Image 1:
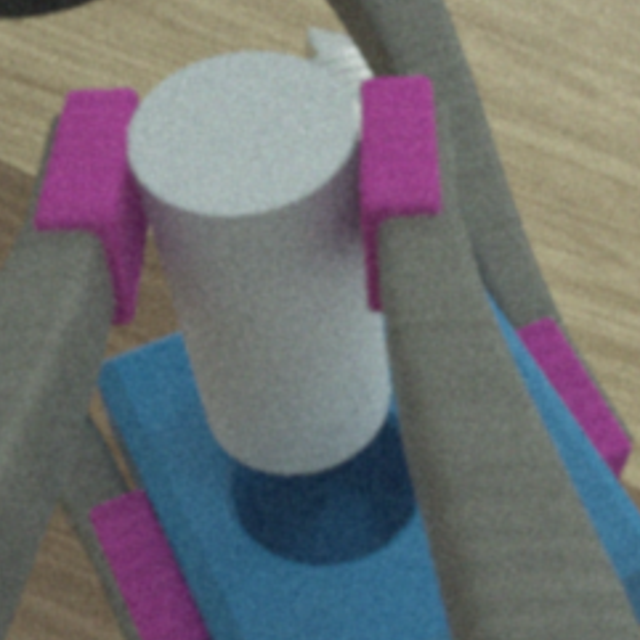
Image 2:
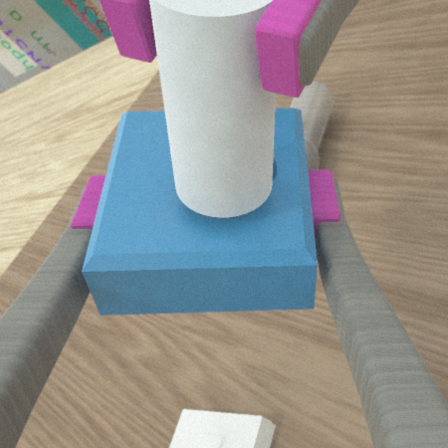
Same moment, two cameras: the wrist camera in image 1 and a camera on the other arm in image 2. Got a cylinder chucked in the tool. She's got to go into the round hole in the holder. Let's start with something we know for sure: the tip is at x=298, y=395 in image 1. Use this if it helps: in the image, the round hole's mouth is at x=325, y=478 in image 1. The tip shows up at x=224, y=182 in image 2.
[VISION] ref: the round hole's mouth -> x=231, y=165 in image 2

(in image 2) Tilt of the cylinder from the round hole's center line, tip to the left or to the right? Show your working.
Tip at x=224, y=182
30 mm back along its center line: x=218, y=58
If it were straight, that would be at x=211, y=57
The difference has a component of 6.4 px to the right
At about 5.6 px/mm, that's 6.4 / 5.6 = 1.1 mm
Its back end leans asin(1.1 / 30) = 2° that way, so its tip points to the left
Final answer: Left
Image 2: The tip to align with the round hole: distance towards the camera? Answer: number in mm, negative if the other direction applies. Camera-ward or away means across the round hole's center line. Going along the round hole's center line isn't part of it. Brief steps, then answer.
Image 2: tip at x=224, y=182, round hole at x=231, y=165
Image 1: tip at x=298, y=395, round hole at x=325, y=478
Let g be the gap along the axis, d the offset away from image 2's camera, and s the offset to the right in image 2
s ≈ -2.0 mm
In image 2 it looks -3.5 mm out along the axis: 0.77 g + 0.64 d + 0.01 s = -3.5
In image 1 it looks 9.8 mm out along the axis: 0.53 g - 0.78 d - 0.34 s = 9.8
Solving: g = 3.3 mm, d = -9.4 mm
Final answer: -9.4
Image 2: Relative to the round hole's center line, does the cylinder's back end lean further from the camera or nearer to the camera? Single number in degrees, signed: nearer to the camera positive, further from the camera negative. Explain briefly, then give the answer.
If it were straight, the cylinder would be seen about 48° from end-on
It's seen about 47° from end-on
Its back end leans 48 - 47 = 1° nearer to the camera, so its tip points further from the camera
Final answer: 1
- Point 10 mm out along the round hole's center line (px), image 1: x=319, y=429
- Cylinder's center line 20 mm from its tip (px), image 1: x=275, y=287
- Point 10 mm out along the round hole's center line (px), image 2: x=228, y=131
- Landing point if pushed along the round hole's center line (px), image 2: x=225, y=193
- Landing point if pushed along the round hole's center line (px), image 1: x=300, y=411
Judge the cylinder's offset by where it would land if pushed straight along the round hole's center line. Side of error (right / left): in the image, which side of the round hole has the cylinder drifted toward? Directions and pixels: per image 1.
Left
